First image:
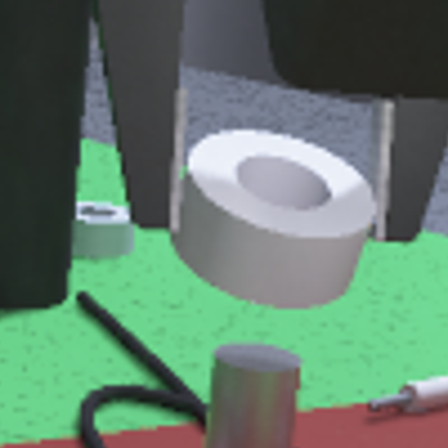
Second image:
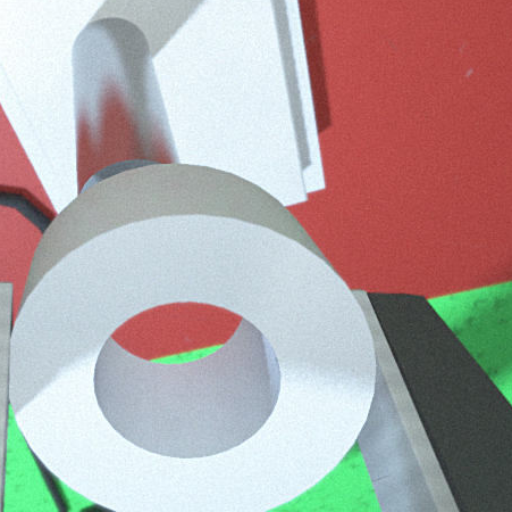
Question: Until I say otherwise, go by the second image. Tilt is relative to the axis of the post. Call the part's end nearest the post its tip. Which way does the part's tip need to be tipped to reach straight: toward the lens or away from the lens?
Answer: Toward the lens, by 20°.
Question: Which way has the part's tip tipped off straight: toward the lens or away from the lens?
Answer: Away from the lens, by 20°.
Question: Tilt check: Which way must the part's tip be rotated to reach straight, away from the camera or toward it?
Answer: The tip must be rotated 20° toward the camera.
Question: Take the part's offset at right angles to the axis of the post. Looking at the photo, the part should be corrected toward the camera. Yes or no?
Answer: No
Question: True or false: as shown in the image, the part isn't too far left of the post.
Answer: True
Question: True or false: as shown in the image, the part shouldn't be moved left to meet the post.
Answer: False
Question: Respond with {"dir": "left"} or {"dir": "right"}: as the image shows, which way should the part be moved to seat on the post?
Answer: {"dir": "left"}
